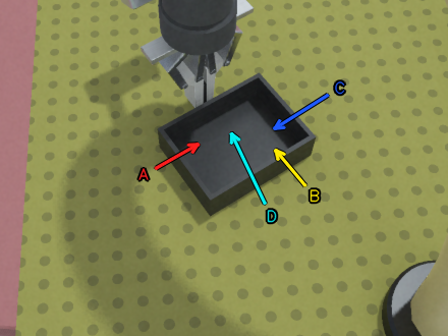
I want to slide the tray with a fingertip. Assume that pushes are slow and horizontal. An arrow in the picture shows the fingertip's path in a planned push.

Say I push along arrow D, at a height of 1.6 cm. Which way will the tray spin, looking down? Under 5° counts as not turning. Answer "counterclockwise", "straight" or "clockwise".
straight

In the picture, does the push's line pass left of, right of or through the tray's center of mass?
Through it

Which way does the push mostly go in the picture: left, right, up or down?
up

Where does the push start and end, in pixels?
From [264, 203] to [231, 133]
